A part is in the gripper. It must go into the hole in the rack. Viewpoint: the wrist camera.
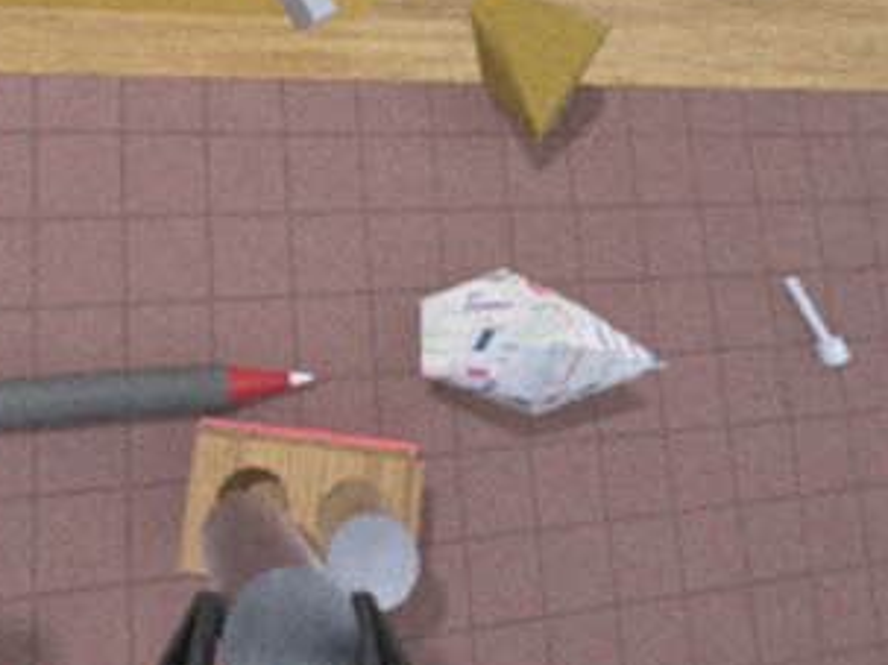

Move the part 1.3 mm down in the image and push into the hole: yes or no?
No. Swing the part's back end 8 deg left, pivoting on its tip. Then make that move, and slide it straight in.
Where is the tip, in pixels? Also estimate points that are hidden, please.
(244, 537)
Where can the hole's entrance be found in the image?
(252, 505)
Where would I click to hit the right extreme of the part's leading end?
(288, 535)
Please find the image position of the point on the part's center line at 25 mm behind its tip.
(253, 556)
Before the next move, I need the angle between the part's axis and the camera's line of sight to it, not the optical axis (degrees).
12 deg
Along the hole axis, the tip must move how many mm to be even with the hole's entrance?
Hard to tell when looking along the axis: probably 46 to 81 mm. A look from the side would help.
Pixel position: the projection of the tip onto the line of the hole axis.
(245, 542)
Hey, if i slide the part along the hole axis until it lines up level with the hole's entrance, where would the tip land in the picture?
(252, 501)
